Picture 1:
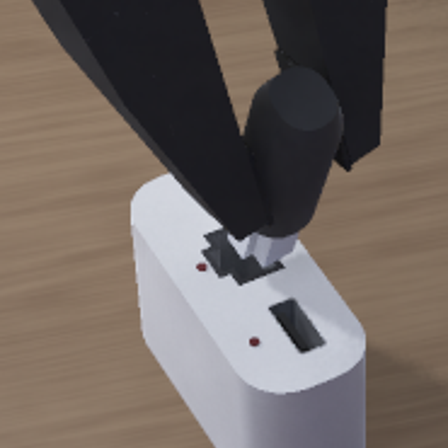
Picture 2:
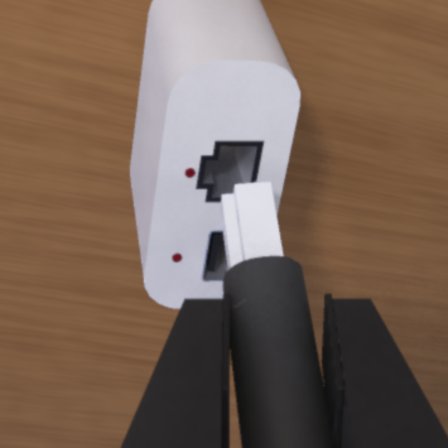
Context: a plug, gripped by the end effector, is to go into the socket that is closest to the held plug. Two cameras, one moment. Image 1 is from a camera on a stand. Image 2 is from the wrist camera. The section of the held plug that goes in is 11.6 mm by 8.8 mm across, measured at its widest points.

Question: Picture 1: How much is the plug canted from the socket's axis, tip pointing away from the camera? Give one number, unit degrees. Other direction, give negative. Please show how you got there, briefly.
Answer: Tip at [259, 235]
50 mm back along its center line: [301, 104]
If it were straight, that would be at [250, 25]
The difference has a component of 66.2 px closer to the camera
At about 4.13 px/mm, that's 66.2 / 4.13 = 16.0 mm
Its tail end leans asin(16.0 / 50) = 19° that way, so its tip points farther from the camera
Answer: 19
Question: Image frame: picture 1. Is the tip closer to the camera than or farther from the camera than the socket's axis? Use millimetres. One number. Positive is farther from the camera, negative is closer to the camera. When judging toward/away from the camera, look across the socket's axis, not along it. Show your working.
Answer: Picture 1: tip at [259, 235], socket at [243, 251]
Picture 2: tip at [250, 198], socket at [234, 172]
Let g be the gap along the axis, d the offset away from picture 1's camera, and s the offset to the right in picture 1
s ≈ 3.0 mm
In picture 1 it looks 2.8 mm out along the axis: 0.69 g + 0.72 d = 2.8
In picture 2 it looks 5.4 mm out along the axis: 0.65 g - 0.52 d + 0.55 s = 5.4
Solving: g = 5.0 mm, d = -0.9 mm
Answer: -0.9
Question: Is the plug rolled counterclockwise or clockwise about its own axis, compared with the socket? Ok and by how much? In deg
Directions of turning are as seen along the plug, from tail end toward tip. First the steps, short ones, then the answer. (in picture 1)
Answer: Across its tip, its midline runs from [241, 210] to [277, 260]
Matched to the socket, that would run from [245, 208] to [274, 262]
So it's rolled about 8° counterclockwise
Answer: counterclockwise, 8°
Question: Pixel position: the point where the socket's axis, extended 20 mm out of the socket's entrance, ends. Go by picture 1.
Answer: [239, 173]
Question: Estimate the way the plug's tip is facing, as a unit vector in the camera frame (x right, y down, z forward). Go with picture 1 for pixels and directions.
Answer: [-0.25, 0.33, 0.91]
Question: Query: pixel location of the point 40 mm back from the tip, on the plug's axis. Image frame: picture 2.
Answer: [284, 427]
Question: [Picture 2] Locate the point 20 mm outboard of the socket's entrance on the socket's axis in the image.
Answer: [256, 246]
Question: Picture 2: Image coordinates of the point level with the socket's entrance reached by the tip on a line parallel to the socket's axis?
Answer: [244, 180]
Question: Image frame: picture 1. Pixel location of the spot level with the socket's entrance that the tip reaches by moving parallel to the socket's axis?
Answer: [260, 254]
